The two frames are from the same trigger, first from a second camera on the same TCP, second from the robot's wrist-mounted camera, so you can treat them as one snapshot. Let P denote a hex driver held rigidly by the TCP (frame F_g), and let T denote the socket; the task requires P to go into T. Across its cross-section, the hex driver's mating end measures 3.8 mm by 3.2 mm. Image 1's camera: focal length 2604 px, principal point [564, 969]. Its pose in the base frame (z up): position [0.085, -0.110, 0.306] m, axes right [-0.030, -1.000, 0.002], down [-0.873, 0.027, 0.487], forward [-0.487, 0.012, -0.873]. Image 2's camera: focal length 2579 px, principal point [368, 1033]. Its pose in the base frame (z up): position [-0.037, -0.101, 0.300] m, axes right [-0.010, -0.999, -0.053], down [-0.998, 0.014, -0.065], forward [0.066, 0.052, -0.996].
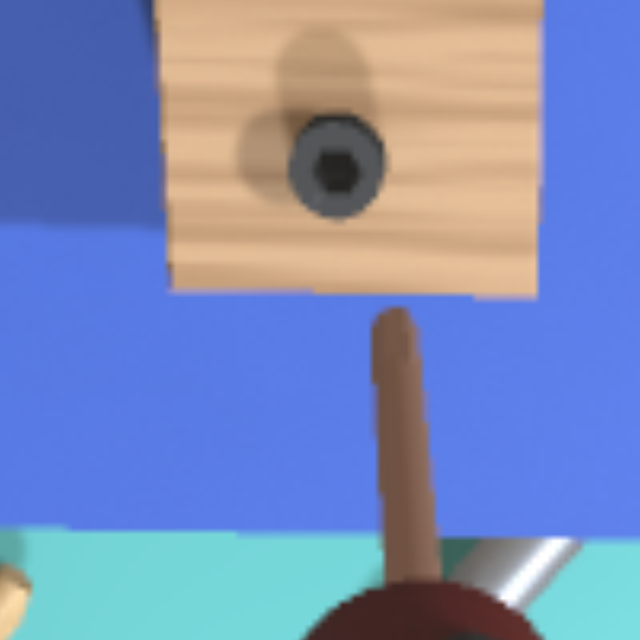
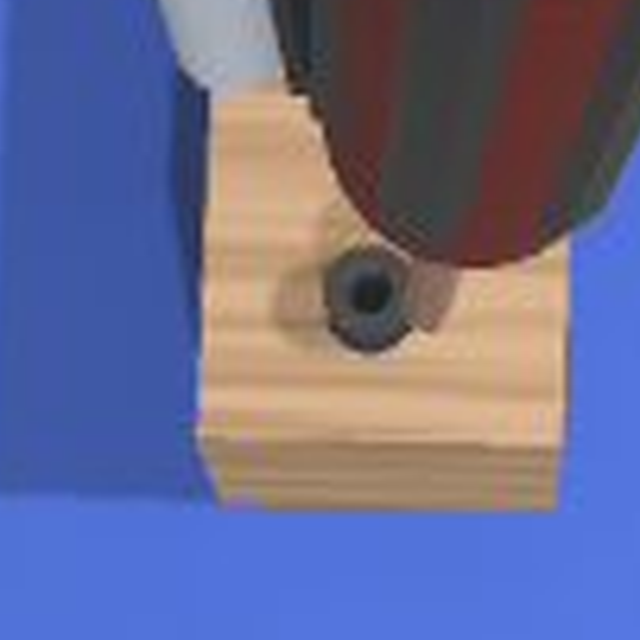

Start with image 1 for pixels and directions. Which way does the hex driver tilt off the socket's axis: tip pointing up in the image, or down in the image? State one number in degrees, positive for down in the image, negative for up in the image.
-8

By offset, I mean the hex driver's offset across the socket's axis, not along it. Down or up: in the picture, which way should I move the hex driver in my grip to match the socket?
up

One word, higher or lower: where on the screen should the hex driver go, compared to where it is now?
higher

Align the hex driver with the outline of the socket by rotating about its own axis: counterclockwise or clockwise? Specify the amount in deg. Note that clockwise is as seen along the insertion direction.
Hard to tell from this view: probably between 20° clockwise and 13° counterclockwise. A closer look or another angle would help.
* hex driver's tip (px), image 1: [393, 327]
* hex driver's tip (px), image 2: [425, 310]
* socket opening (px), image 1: [335, 171]

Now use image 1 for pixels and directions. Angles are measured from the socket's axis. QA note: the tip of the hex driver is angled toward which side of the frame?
Left

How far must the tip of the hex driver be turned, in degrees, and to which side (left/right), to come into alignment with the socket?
5 degrees, right
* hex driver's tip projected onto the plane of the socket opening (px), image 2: [432, 384]
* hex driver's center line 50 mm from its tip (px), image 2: [467, 137]
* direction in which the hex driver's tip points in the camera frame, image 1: [-0.08, -0.61, 0.79]
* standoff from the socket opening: 18 mm
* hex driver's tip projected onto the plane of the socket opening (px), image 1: [405, 268]
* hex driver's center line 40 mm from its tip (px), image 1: [413, 580]
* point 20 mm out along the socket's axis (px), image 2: [354, 197]
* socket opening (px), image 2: [368, 290]
